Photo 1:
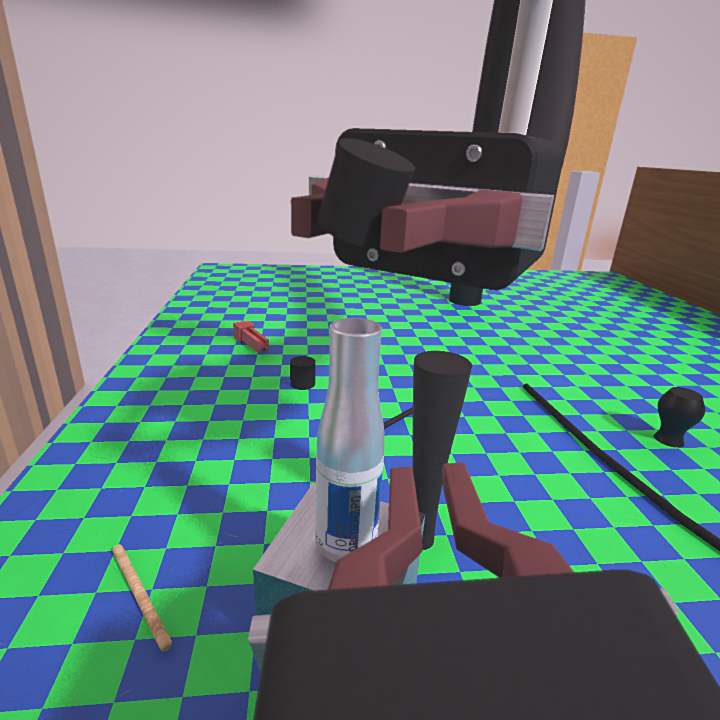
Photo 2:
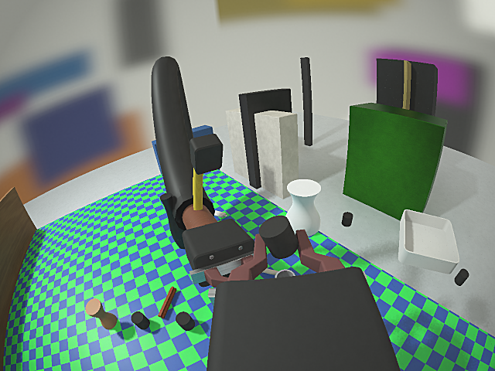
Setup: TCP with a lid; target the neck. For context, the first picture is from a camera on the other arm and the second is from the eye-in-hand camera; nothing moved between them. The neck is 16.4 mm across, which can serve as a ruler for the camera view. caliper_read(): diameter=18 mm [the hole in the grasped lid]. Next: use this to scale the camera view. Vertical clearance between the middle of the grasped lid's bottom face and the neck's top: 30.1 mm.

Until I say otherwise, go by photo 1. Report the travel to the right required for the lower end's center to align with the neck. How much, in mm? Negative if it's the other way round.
2.2
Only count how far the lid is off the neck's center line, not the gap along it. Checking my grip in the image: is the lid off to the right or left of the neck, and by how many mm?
Left, 2.2 mm
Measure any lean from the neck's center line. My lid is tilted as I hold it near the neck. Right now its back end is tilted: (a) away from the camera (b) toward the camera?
b
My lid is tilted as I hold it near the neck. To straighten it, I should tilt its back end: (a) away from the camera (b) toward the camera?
a
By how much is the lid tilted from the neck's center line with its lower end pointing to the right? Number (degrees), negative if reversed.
-15
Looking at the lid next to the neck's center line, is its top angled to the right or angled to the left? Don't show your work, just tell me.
Right
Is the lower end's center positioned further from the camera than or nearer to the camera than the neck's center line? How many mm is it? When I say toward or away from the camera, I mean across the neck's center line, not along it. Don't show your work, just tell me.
Nearer, 3.8 mm
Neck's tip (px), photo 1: [356, 326]
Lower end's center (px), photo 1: [352, 230]
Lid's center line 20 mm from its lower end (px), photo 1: [375, 159]
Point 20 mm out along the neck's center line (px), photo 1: [358, 263]
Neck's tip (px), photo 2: [285, 277]
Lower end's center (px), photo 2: [284, 247]
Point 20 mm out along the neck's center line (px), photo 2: [285, 261]
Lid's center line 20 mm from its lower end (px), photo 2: [274, 227]
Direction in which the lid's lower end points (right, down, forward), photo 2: [0.43, 0.81, 0.40]
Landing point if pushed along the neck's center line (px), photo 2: [284, 272]
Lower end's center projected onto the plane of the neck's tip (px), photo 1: [348, 329]
